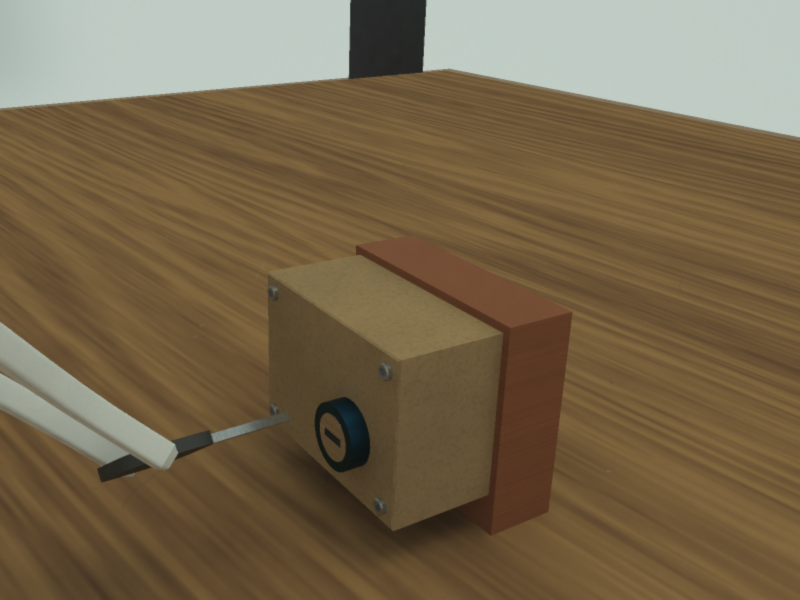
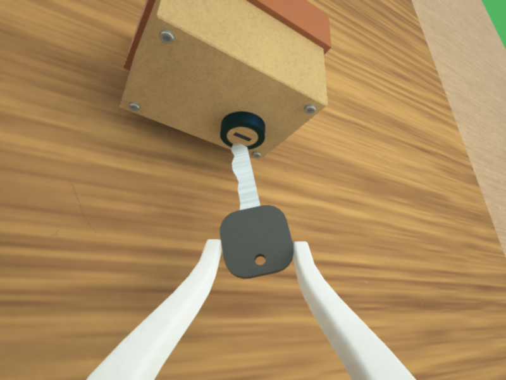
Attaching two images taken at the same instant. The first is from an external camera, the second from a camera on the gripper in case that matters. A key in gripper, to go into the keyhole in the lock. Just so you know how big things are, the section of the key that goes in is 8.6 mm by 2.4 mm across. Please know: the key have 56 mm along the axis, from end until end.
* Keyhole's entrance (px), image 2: (242, 136)
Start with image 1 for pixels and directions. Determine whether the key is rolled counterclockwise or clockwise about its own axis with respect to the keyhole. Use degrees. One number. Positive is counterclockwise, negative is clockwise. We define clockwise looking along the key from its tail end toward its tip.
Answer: 37
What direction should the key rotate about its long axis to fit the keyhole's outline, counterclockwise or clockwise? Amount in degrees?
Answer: 37 deg clockwise
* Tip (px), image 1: (287, 416)
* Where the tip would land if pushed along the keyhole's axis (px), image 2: (237, 124)
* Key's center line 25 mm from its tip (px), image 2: (247, 196)
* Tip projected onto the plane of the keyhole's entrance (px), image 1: (321, 407)
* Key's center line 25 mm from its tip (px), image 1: (215, 438)
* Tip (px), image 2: (236, 145)
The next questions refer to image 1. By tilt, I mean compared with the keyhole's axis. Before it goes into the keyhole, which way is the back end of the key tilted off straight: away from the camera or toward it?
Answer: The back end is tilted 13° toward the camera.
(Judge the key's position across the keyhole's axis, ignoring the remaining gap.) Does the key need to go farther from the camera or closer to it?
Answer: Closer to the camera, by 1.5 mm.
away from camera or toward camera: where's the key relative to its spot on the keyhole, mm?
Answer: away from camera, 1.5 mm
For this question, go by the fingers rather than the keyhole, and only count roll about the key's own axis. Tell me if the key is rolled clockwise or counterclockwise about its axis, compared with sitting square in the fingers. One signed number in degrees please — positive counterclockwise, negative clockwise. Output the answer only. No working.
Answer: 4
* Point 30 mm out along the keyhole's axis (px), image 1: (238, 466)
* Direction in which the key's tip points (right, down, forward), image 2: [-0.19, -0.87, 0.45]
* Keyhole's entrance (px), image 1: (332, 437)
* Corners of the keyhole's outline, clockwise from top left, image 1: (324, 426), (340, 440), (340, 448), (324, 434)
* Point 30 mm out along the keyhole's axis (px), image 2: (238, 194)
